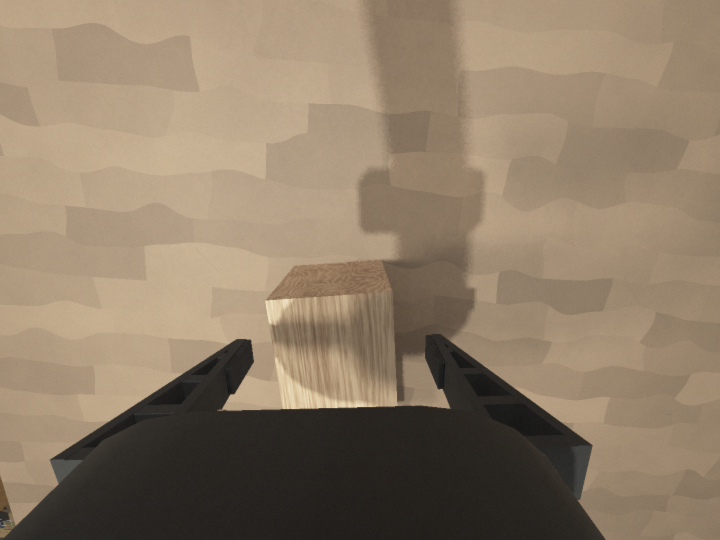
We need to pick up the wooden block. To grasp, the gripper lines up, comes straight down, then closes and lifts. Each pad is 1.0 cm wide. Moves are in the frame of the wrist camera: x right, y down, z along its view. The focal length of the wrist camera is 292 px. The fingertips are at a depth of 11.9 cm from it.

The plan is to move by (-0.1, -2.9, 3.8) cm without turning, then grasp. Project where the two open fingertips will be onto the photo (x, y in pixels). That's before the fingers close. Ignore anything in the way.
(277, 276) and (408, 272)

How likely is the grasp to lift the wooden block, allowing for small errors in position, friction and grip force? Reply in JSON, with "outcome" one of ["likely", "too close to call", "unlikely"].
{"outcome": "too close to call"}

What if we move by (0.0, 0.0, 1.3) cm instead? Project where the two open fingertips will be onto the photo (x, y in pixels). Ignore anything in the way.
(263, 342) and (418, 338)

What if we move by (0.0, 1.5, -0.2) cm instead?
(251, 389) and (426, 384)

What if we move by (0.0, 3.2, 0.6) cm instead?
(257, 420) and (421, 416)

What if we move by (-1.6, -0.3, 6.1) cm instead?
(263, 317) and (376, 315)

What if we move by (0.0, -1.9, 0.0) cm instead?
(252, 304) and (425, 300)

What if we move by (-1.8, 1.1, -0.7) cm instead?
(198, 385) and (382, 380)

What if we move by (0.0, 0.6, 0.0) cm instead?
(253, 364) and (424, 360)
